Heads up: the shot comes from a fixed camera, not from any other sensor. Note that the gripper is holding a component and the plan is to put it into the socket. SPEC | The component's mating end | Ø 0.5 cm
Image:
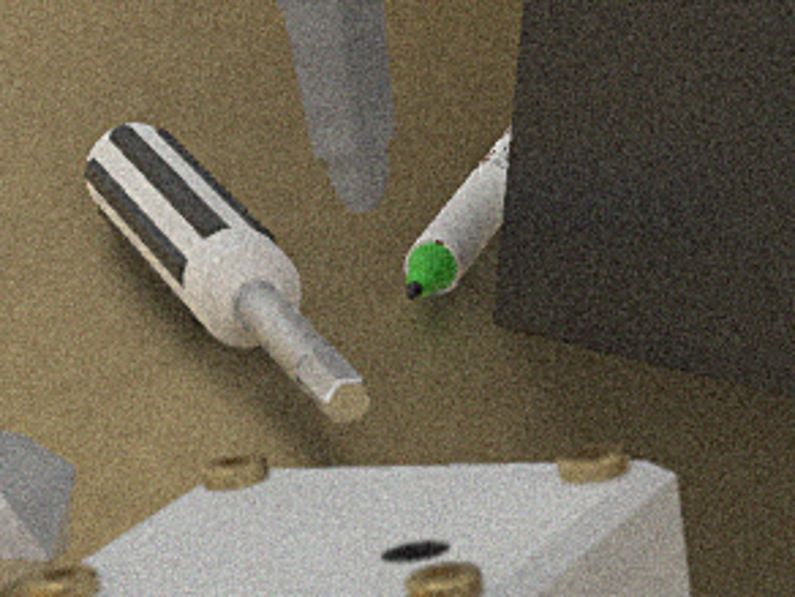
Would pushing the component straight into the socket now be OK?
Yes. It's lined up and straight, so slide it straight in.

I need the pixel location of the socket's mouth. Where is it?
(415, 551)

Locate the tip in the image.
(364, 208)

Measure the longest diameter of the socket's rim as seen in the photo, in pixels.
67

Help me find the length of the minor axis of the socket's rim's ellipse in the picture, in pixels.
19

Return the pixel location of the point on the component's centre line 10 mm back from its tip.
(346, 87)

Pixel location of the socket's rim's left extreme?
(382, 556)

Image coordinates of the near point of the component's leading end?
(364, 211)

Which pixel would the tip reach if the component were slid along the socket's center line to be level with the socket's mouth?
(415, 551)

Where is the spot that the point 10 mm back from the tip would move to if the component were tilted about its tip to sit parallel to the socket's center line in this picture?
(346, 87)
